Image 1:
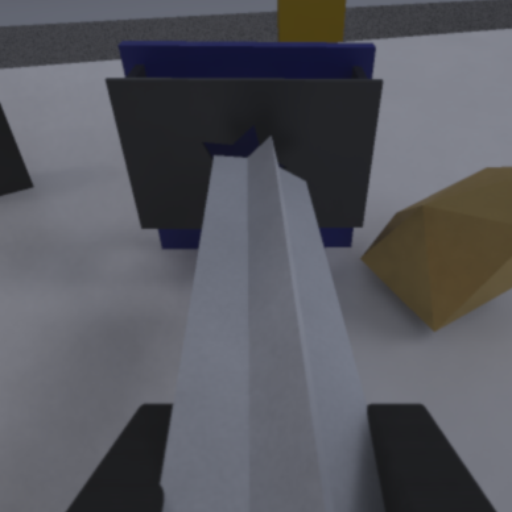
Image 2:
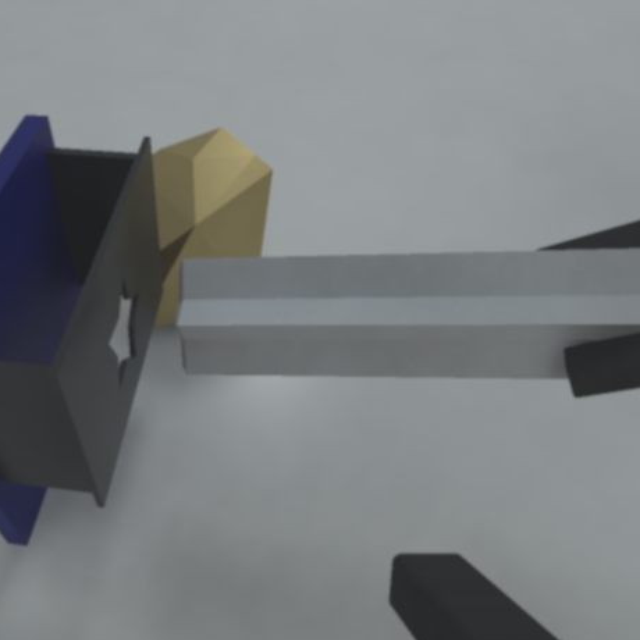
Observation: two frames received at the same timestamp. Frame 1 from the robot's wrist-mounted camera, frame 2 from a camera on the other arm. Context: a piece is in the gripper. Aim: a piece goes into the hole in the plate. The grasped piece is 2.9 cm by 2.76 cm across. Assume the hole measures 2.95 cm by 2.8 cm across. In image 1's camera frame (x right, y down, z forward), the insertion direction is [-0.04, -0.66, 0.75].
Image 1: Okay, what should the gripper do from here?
Tilt the piece's back end 6° to the far side, pivoting on its leading end. Move the piece 5.2 mm left and 3.1 mm to the far side. Then slide it straight in.
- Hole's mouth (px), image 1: (241, 167)
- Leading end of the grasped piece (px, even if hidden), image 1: (256, 181)
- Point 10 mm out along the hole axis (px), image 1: (240, 181)
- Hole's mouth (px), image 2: (126, 332)
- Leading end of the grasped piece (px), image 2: (183, 316)
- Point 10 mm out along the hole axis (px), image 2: (163, 336)
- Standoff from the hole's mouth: 14.4 mm
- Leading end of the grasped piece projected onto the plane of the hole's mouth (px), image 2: (129, 310)
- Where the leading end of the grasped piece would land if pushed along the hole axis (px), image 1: (257, 160)
